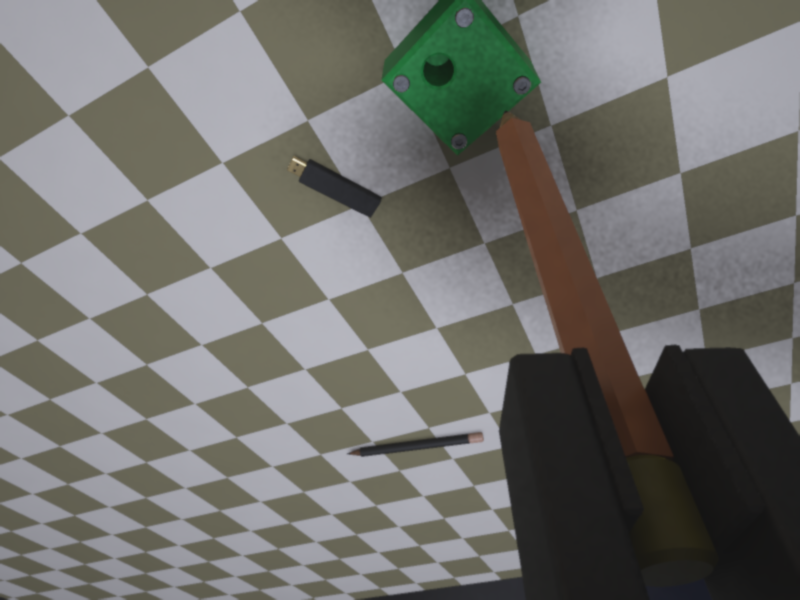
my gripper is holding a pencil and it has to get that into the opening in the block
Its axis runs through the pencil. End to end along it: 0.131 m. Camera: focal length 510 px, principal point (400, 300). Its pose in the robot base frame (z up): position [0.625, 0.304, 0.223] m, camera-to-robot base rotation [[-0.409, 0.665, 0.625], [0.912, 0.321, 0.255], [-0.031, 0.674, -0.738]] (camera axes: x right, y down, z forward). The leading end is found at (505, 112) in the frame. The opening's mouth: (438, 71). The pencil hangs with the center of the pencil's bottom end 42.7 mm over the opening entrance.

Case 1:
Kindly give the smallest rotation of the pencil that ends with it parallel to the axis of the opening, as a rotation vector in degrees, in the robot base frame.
[2, 0, 0]
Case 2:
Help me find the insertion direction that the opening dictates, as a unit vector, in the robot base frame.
[0.00, 0.00, -1.00]
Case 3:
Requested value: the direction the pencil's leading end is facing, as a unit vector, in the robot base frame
[0.00, -0.04, -1.00]
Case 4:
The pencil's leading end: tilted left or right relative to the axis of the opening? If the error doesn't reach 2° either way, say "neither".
neither
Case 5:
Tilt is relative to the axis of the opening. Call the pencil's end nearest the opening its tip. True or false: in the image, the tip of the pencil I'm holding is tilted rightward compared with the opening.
False
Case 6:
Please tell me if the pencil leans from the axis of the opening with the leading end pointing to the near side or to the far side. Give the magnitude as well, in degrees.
1° to the near side
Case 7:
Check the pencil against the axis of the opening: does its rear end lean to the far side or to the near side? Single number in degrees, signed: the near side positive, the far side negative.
-1
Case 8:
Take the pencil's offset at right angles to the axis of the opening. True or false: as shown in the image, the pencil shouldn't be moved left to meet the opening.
False
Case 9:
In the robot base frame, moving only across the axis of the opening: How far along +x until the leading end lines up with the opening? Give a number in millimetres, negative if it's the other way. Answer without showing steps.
10.1
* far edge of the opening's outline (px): (441, 86)
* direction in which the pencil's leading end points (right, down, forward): [0.00, -0.69, 0.73]
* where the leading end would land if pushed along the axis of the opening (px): (491, 65)
